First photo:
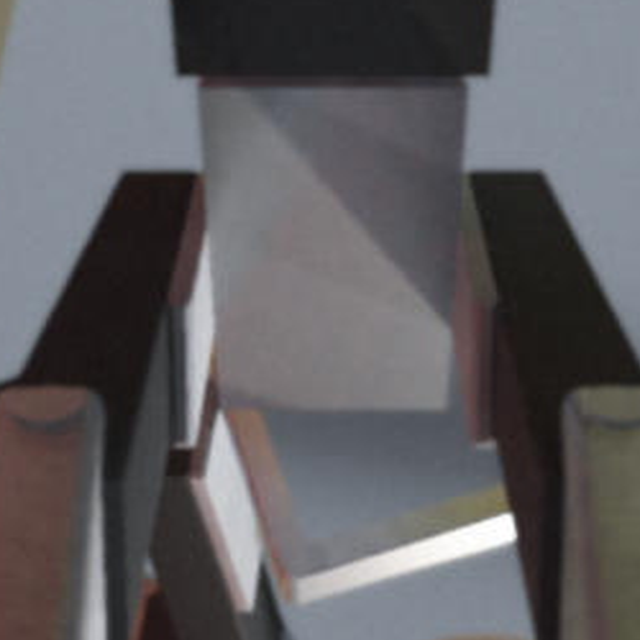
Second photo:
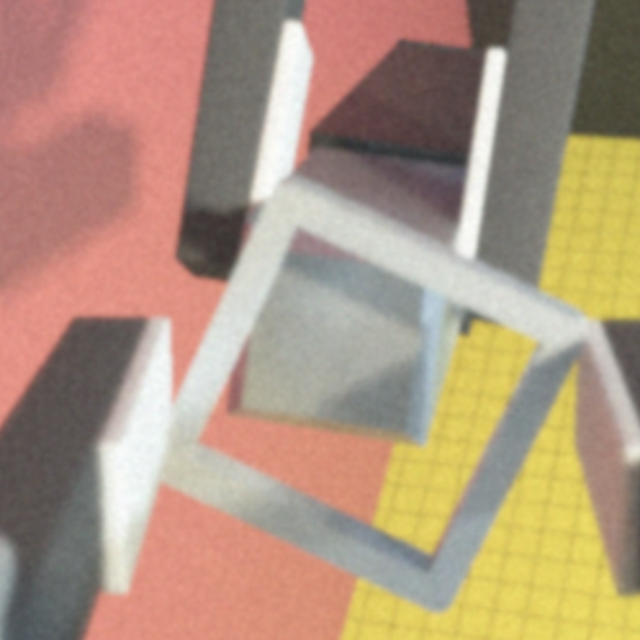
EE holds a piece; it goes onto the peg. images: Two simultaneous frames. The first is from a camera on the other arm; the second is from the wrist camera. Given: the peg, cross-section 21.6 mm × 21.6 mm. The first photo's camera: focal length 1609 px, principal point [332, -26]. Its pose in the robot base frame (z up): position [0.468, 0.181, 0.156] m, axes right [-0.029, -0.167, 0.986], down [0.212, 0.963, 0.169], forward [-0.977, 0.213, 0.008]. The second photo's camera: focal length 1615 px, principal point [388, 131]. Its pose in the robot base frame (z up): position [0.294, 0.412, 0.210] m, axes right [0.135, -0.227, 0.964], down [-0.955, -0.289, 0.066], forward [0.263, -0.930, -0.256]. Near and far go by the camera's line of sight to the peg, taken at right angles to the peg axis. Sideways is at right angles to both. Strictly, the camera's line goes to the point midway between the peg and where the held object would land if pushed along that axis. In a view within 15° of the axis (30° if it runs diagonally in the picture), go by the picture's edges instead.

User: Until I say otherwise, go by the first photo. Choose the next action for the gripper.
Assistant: Roll the piece 18° anticlockwise, as seen from its back end. Shift the piece 5 mm to the left. Then push it straight on.
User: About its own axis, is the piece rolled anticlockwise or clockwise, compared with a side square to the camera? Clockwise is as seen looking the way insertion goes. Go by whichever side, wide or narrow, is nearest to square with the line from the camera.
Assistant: clockwise
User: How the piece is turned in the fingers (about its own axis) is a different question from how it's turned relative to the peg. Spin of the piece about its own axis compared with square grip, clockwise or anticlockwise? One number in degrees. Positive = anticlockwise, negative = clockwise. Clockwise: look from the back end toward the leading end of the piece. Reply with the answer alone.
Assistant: -24
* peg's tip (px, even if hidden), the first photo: [332, 333]
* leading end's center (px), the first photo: [384, 409]
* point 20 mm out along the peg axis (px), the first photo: [332, 450]
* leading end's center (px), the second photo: [368, 386]
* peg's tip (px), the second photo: [332, 340]
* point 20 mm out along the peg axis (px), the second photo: [297, 406]
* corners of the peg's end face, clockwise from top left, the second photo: [259, 246], [426, 272], [406, 433], [241, 406]
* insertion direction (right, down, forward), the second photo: [0.13, -0.18, 0.98]
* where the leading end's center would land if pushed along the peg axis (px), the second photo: [385, 346]
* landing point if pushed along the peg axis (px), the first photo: [386, 334]
